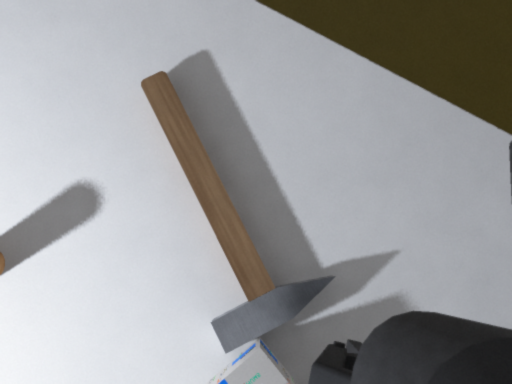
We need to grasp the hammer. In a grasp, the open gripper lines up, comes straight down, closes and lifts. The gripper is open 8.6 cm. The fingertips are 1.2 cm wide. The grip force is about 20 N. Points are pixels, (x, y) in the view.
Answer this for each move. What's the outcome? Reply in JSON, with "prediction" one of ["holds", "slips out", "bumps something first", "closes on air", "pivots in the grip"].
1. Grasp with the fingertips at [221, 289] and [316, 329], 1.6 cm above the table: {"prediction": "holds"}
